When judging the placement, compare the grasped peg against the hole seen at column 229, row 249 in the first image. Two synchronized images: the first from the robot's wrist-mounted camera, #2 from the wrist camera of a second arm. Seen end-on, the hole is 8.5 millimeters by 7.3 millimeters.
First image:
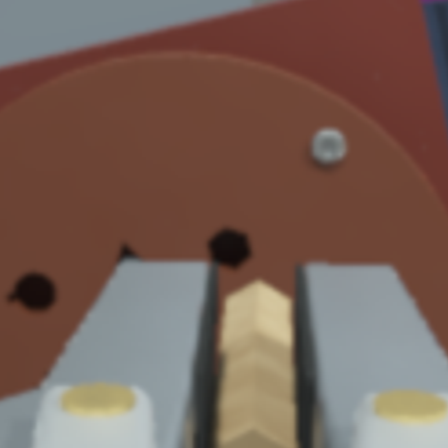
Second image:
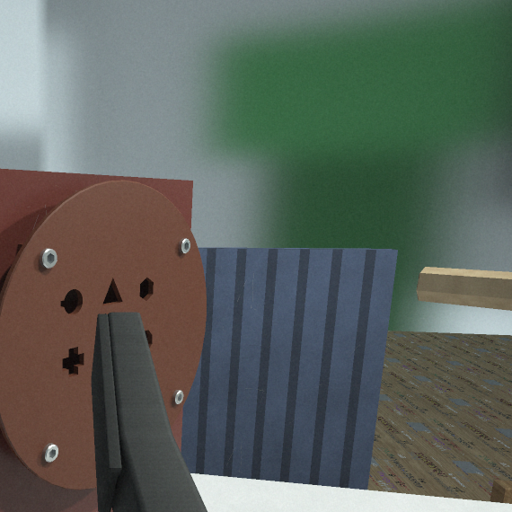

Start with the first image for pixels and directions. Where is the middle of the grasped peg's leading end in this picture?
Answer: (257, 315)
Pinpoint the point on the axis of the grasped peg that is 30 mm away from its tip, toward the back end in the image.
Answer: (254, 408)
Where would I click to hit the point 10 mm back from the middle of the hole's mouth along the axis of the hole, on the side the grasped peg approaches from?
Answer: (227, 264)
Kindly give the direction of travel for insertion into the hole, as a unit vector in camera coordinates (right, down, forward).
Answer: [0.02, -0.19, 0.98]
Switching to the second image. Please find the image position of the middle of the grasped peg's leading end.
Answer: (421, 283)
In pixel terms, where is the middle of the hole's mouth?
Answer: (146, 289)
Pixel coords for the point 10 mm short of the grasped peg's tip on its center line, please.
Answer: (476, 288)
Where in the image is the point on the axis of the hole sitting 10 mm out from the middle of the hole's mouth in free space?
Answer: (170, 292)
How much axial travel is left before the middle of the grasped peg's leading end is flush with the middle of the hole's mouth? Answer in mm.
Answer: 75 mm
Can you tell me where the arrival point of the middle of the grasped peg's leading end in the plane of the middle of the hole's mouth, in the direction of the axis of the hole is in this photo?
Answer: (160, 260)
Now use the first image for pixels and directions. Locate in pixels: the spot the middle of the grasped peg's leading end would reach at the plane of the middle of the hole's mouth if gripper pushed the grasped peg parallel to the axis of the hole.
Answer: (259, 188)
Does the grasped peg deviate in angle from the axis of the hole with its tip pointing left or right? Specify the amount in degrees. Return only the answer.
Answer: 0°
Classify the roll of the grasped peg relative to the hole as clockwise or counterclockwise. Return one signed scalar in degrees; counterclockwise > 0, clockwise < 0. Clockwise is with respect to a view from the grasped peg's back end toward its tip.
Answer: -14
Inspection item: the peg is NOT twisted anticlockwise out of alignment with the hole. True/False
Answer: True
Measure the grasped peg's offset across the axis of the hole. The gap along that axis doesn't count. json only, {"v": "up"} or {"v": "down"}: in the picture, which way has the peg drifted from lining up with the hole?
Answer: {"v": "up"}
